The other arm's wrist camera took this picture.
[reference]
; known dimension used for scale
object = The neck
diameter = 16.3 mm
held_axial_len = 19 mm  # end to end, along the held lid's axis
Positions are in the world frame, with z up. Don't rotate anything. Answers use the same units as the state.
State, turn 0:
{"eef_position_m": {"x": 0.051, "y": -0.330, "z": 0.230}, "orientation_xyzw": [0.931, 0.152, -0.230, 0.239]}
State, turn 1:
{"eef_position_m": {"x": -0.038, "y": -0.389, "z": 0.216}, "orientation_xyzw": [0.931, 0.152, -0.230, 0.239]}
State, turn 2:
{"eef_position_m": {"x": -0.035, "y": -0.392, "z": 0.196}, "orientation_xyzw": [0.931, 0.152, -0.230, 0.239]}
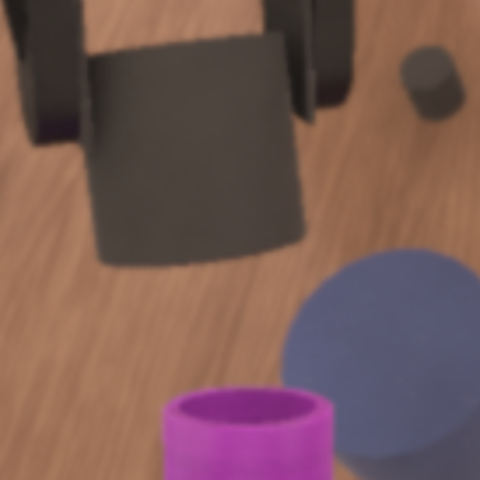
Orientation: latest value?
[0.931, 0.152, -0.230, 0.239]
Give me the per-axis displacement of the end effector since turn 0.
{"x": -0.086, "y": -0.062, "z": -0.034}
